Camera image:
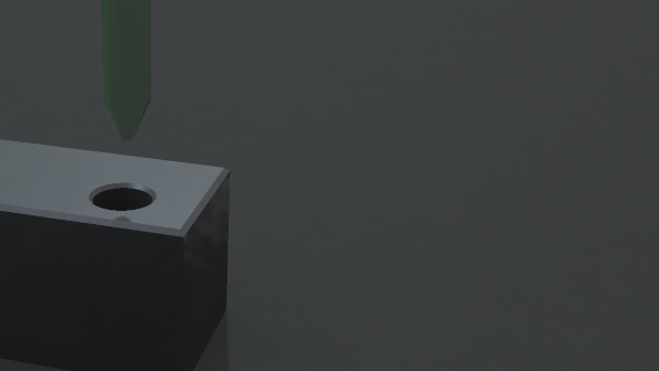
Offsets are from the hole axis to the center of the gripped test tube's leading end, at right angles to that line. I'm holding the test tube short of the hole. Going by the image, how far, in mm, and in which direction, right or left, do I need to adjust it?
1.1 mm, left
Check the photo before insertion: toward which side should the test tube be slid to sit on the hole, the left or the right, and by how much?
The left, 1.1 mm
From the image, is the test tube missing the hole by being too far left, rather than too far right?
No
